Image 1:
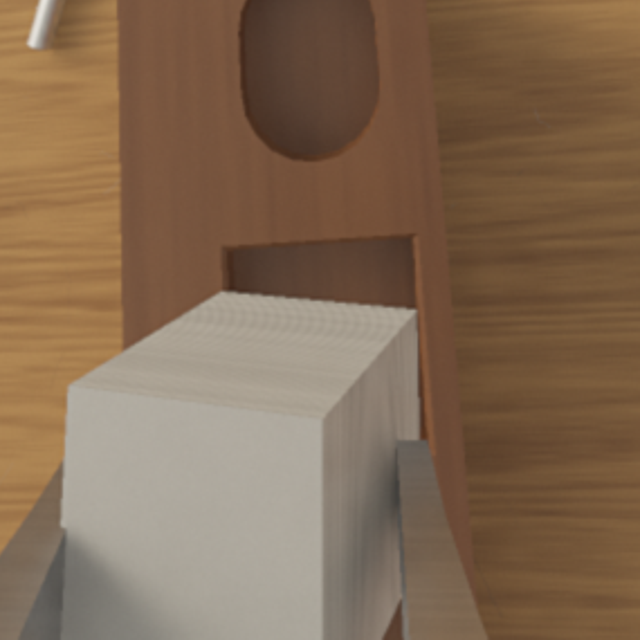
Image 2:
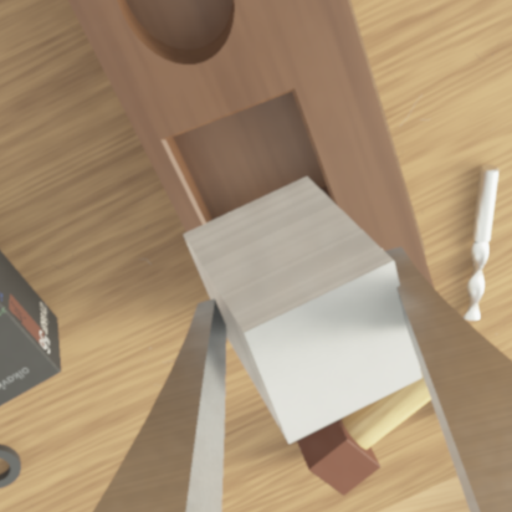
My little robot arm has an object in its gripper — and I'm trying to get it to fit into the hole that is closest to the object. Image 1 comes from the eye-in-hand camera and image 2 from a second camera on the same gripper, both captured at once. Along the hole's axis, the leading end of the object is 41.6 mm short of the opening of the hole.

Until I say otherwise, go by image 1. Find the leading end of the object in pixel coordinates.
[315, 416]
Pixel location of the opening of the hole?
[325, 348]
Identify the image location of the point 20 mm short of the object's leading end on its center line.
[267, 469]
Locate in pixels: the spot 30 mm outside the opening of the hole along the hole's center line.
[319, 405]
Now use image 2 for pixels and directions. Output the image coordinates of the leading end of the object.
[264, 259]
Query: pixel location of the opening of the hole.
[251, 173]
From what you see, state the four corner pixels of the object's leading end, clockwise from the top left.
[183, 234], [307, 176], [338, 281], [226, 335]
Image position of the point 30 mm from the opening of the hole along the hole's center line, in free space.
[258, 227]
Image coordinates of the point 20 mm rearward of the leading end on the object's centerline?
[294, 297]
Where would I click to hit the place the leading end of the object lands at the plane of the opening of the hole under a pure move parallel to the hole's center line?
[255, 180]
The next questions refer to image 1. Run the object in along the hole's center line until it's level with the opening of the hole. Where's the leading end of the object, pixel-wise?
[324, 335]
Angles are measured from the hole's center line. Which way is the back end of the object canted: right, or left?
It's canted left.
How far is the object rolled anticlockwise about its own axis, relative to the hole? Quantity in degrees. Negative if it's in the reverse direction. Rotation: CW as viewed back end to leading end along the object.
-4
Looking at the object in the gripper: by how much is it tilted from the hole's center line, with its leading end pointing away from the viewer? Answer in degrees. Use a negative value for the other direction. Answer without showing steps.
-2
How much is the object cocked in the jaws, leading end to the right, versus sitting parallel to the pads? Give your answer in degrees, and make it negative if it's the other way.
17
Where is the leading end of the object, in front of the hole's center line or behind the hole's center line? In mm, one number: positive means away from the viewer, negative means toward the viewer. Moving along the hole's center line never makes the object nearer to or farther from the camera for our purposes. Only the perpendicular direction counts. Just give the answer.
-2.3
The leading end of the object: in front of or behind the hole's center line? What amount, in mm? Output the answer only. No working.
in front, 2.3 mm
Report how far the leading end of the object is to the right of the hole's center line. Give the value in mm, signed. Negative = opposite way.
-0.5
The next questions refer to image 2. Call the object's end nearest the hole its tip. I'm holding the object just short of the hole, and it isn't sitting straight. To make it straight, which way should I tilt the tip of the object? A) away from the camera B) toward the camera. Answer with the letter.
B
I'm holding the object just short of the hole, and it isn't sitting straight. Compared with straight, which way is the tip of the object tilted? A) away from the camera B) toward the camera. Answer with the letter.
A
